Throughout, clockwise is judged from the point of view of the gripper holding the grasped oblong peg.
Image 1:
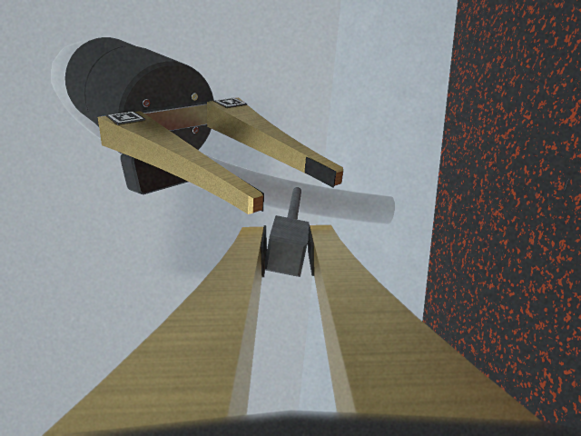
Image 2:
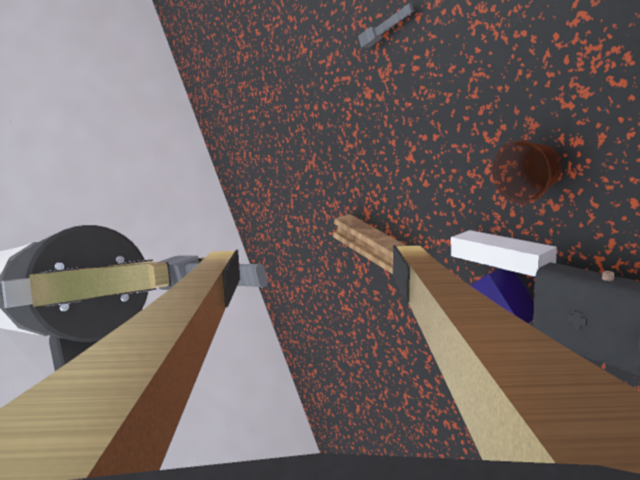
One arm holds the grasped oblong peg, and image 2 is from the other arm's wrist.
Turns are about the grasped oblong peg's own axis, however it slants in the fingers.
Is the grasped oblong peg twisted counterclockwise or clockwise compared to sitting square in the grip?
Clockwise
